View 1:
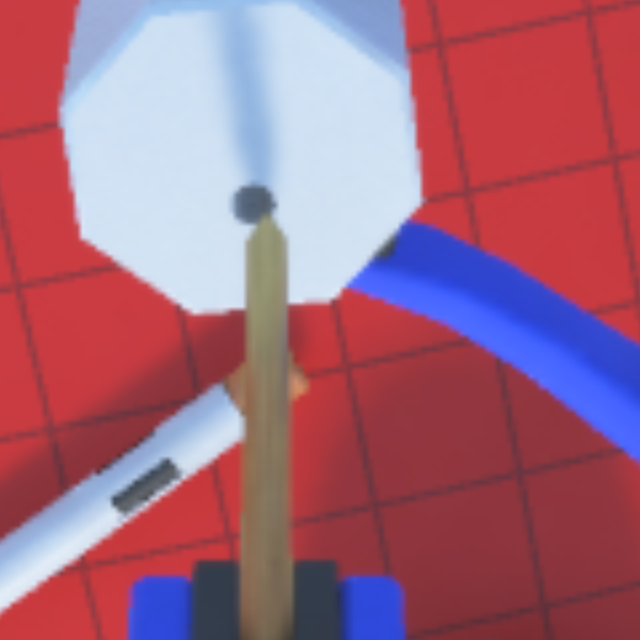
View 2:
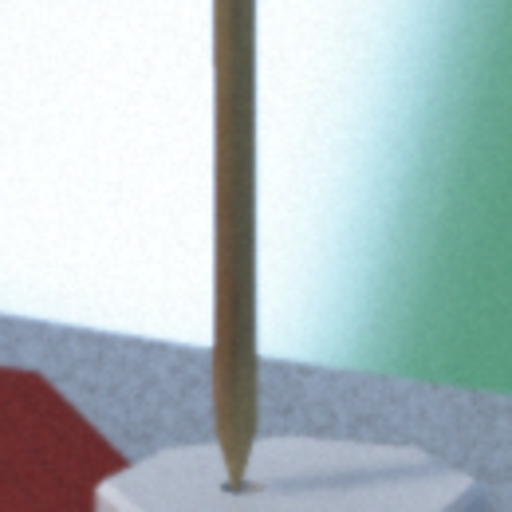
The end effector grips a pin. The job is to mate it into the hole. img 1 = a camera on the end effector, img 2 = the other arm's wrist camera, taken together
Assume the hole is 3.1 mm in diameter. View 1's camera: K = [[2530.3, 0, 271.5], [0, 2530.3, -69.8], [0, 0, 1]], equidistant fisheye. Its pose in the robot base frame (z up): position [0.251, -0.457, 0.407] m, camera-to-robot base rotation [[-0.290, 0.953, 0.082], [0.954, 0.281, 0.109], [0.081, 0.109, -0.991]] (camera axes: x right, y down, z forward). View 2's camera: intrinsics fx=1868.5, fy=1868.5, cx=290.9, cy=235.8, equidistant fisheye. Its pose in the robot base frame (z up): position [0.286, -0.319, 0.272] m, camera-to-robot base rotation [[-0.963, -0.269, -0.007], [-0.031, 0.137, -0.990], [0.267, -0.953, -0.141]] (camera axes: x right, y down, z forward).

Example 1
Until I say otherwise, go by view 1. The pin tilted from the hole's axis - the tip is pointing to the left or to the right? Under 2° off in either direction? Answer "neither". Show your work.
Tip at (267, 215)
30 mm back along its center line: (266, 453)
If it were straight, that would be at (266, 453)
The difference has a component of 0.0 px to the right
At about 17.27 px/mm, that's 0.0 / 17.27 = 0.0 mm
Its back end leans asin(0.0 / 30) = 0° that way
Final answer: neither

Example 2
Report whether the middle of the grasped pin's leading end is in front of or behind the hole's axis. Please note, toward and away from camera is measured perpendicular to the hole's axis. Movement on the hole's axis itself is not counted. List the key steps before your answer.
View 1: tip at (267, 215), hole at (253, 204)
View 2: tip at (236, 489), hole at (243, 487)
Let g be the gap along the axis, d the offset away from view 1's camera, and s the offset to the right in view 1
s ≈ 0.9 mm
In view 1 it looks 0.7 mm out along the axis: 0.46 g + 0.89 d - 0.01 s = 0.7
In view 2 it looks -0.1 mm out along the axis: 0.96 g - 0.06 d - 0.26 s = -0.1
Solving: g = 0.2 mm, d = 0.7 mm
Final answer: Behind
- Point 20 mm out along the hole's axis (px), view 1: (251, 354)
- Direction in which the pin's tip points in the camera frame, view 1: [0.00, -0.36, 0.93]
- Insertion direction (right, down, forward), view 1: [0.00, -0.36, 0.93]
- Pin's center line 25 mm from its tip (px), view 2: (234, 96)
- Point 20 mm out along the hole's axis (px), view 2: (242, 177)
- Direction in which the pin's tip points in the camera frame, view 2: [0.00, 0.99, 0.14]
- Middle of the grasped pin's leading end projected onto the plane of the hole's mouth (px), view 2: (236, 492)
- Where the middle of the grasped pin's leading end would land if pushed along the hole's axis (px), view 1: (267, 214)

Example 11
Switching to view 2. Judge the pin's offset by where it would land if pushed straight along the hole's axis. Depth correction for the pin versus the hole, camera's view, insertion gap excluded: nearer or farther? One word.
farther

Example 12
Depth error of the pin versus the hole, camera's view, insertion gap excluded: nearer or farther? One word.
nearer
